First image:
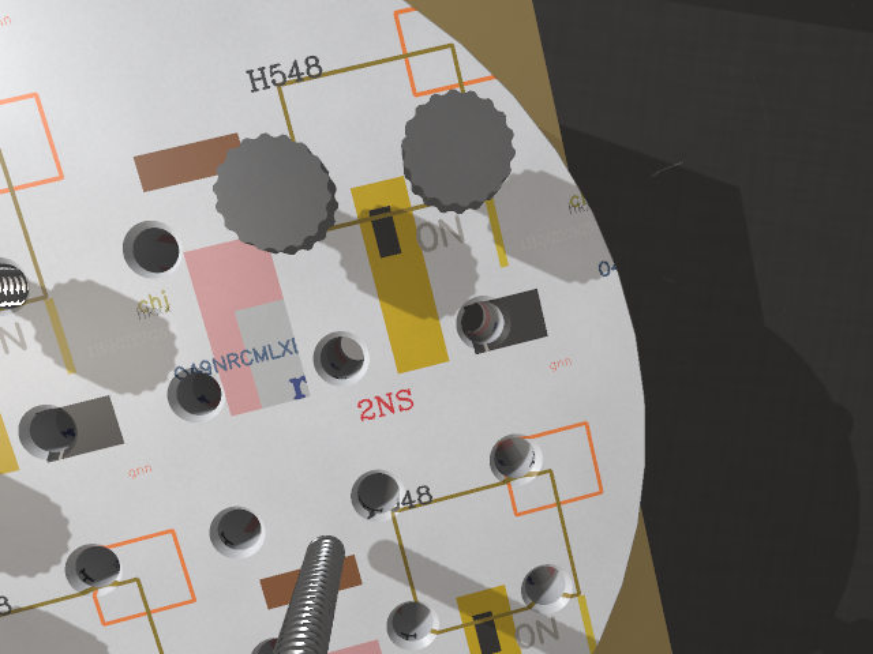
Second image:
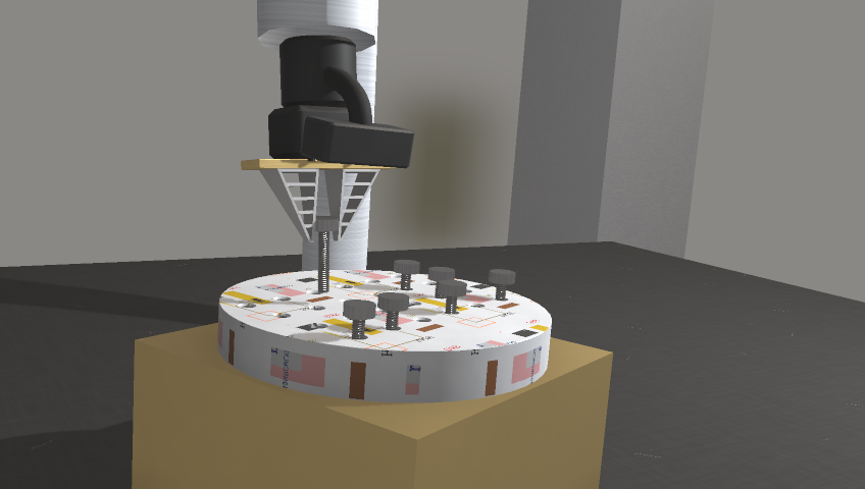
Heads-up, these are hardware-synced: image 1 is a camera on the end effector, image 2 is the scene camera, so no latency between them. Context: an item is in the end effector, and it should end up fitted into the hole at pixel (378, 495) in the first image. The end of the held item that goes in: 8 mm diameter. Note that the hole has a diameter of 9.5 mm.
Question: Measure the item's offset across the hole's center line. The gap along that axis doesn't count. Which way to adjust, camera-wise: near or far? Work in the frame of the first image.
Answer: Near.
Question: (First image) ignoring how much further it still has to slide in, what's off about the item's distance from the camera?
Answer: it's too far
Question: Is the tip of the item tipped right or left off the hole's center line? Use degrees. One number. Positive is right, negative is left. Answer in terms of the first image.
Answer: -3
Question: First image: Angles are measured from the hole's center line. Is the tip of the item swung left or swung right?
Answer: It's swung left.
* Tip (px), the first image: (326, 552)
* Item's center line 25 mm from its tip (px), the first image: (301, 650)
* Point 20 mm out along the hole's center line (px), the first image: (369, 546)
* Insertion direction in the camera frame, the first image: [-0.05, -0.08, 1.00]
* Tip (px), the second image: (323, 291)
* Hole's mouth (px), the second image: (316, 307)
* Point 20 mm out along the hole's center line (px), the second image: (318, 278)
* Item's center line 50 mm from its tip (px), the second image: (324, 218)
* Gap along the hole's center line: 8.3 mm
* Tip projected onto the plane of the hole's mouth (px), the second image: (322, 303)
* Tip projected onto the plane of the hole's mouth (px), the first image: (333, 531)
